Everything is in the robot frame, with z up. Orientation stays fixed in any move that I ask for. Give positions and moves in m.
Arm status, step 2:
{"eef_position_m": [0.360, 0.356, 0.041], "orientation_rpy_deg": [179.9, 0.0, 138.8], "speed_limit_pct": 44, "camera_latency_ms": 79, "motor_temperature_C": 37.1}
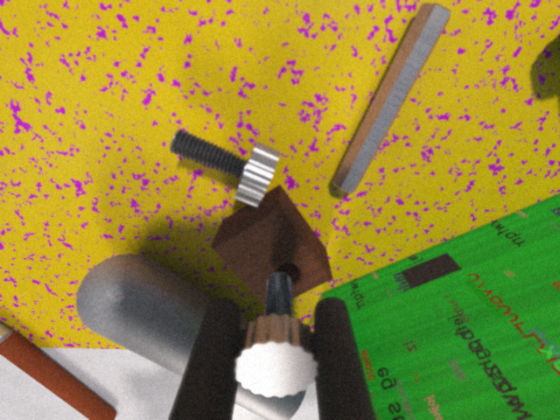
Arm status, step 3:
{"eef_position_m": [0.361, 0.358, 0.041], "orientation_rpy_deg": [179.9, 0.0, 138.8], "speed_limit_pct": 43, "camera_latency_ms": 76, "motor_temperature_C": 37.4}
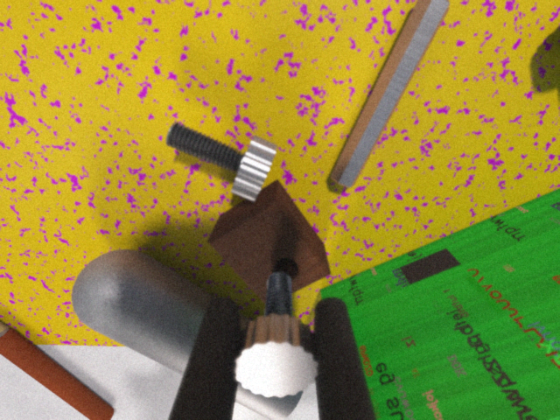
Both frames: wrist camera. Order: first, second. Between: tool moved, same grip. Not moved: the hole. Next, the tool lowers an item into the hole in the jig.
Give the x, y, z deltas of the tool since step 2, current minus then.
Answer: [0.001, 0.002, 0.000]
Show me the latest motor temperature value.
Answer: 37.4 C
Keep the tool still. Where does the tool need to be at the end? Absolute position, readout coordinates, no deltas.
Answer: [0.361, 0.358, 0.041]
